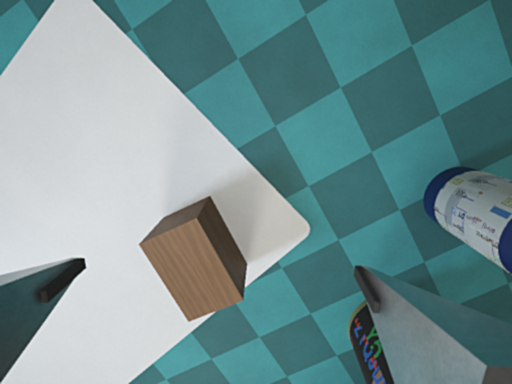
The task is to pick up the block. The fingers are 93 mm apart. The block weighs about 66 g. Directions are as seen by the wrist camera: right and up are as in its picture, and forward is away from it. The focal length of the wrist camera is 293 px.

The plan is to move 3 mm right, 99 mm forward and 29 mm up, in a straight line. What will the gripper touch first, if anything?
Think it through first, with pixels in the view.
Path of the gripper's tip: (218, 266) to (241, 186)
Height above the table: 113 mm to 10 mm
Nothing is in the way.
Answer: Nothing

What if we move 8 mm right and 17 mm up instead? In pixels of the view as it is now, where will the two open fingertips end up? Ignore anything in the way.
(109, 215) and (377, 221)

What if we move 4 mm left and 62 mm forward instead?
(143, 236) and (310, 240)

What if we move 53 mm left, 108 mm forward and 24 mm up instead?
(99, 192) and (228, 195)

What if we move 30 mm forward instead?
(125, 246) and (331, 252)
